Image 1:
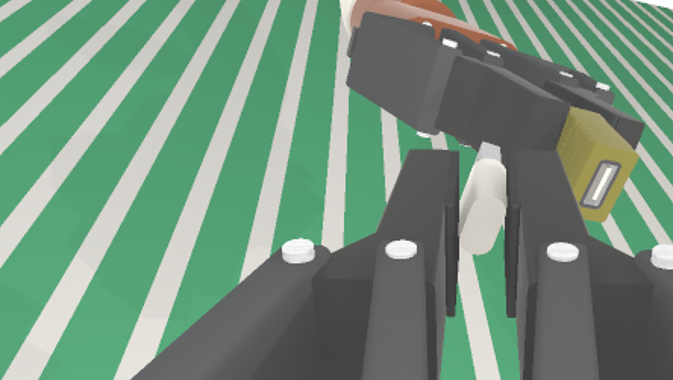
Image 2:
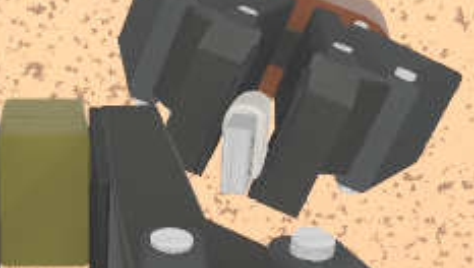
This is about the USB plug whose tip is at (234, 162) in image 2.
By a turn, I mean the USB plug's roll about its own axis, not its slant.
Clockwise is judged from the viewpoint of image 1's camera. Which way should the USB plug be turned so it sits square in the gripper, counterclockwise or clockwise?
counterclockwise

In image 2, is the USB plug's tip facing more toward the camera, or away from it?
toward

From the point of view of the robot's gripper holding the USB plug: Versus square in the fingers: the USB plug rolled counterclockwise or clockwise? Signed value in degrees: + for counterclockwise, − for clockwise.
-18.5
